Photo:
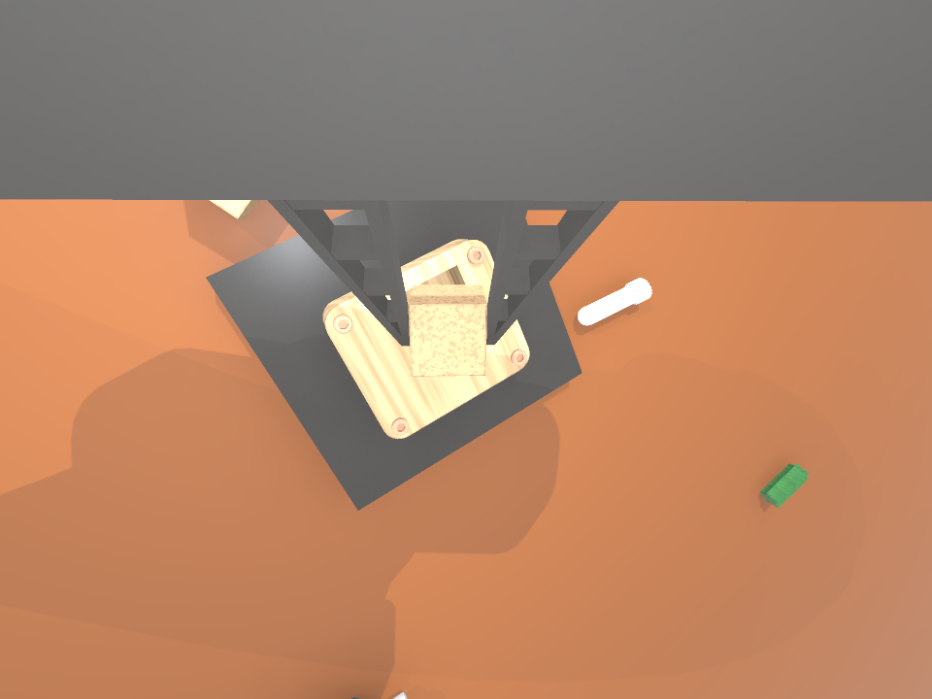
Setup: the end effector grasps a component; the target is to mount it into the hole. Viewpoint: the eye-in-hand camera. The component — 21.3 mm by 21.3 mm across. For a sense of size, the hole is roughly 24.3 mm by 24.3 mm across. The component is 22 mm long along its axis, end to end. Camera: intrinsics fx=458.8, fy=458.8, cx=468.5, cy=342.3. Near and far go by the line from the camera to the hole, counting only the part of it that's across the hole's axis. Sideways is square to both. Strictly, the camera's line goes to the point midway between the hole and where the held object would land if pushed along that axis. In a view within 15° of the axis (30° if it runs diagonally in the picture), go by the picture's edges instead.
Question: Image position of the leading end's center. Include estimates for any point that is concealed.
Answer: (447, 316)

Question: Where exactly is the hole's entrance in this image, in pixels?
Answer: (440, 313)

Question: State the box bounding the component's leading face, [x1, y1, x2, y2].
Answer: [414, 285, 480, 346]

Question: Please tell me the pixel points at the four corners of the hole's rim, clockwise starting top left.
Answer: (392, 298), (457, 264), (484, 327), (424, 361)

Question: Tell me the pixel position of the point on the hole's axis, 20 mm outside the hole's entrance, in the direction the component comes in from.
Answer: (460, 324)

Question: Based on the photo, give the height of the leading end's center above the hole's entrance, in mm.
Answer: 7.8 mm

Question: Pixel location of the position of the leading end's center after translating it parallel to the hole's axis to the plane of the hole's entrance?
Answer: (440, 313)

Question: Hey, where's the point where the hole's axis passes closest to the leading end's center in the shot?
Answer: (447, 317)

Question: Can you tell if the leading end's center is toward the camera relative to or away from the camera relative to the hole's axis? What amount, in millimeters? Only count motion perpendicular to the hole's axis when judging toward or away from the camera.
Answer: 0.0 mm

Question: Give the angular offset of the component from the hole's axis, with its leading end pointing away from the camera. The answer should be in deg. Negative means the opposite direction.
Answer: 11

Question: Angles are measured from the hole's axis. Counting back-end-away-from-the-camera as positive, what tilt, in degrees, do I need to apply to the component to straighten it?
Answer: 11 degrees

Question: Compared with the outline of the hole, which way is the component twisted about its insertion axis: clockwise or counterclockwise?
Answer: It's twisted clockwise.

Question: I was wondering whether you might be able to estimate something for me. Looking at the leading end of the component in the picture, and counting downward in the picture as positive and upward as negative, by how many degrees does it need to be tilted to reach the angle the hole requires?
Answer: +16°

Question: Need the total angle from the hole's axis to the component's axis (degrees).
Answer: 20 degrees
